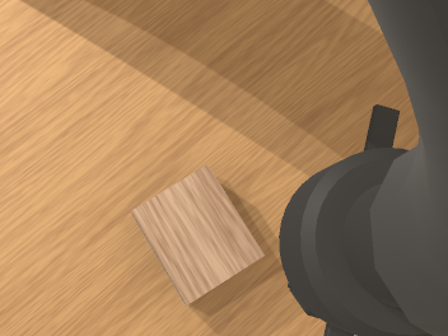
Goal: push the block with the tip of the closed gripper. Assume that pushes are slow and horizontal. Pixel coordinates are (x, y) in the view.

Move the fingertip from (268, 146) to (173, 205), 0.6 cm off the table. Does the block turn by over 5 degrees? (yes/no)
yes
